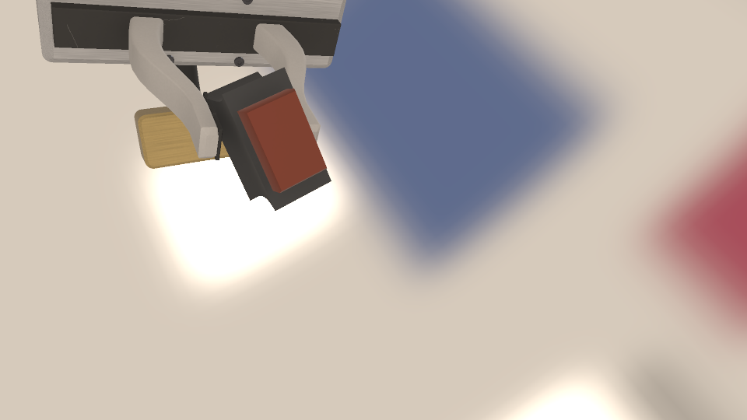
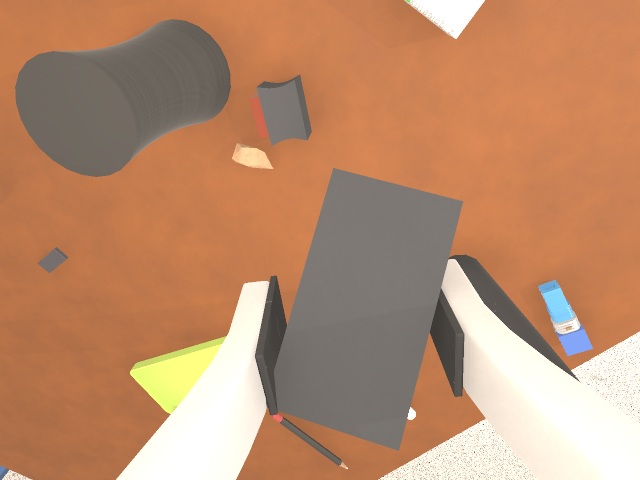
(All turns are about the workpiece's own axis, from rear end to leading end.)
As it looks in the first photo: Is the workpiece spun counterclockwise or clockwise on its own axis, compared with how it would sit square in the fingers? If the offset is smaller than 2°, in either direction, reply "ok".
counterclockwise
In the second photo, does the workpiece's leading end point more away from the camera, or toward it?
away
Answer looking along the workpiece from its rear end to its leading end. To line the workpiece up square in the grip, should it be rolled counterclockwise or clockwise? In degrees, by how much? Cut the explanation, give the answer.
counterclockwise, 23°
